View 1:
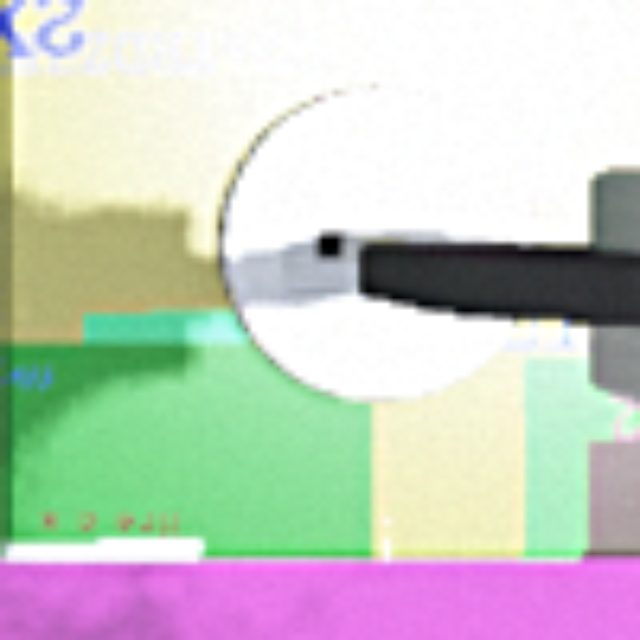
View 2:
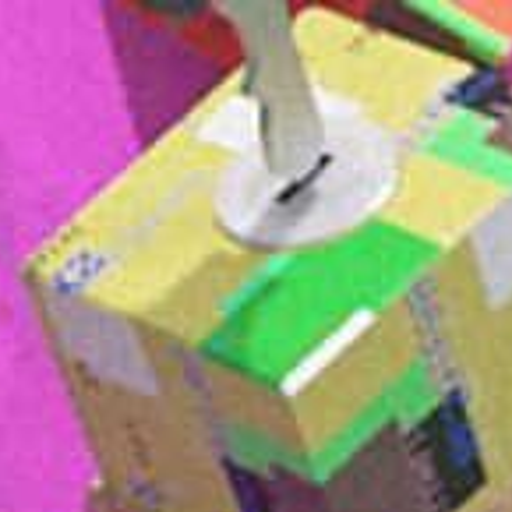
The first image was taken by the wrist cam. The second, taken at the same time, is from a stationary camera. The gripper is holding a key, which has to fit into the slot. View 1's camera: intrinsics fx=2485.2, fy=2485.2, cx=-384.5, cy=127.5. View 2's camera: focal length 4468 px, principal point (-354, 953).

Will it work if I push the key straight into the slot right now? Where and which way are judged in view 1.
Yes. It's lined up and straight, so push it straight in.
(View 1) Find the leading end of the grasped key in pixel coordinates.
(384, 244)
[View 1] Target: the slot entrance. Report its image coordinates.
(381, 244)
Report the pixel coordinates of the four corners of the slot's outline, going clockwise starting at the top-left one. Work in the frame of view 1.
(318, 228), (445, 228), (445, 259), (318, 260)
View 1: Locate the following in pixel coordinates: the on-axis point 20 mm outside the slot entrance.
(479, 257)
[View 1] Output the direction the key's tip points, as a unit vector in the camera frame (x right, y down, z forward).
[-0.01, 0.00, 1.00]
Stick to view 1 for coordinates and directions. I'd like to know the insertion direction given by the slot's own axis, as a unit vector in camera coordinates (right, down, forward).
[-0.01, 0.00, 1.00]
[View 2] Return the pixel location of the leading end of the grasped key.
(302, 172)
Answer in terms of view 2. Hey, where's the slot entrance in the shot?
(304, 178)
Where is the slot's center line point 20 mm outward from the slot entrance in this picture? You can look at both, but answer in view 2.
(261, 50)
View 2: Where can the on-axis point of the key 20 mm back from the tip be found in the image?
(258, 44)
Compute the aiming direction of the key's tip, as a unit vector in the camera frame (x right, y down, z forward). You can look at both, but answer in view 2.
[0.36, 0.63, 0.69]
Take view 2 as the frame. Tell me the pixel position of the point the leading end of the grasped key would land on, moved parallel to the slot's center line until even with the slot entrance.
(304, 178)
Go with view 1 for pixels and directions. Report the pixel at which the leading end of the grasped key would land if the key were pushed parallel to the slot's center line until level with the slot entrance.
(380, 243)
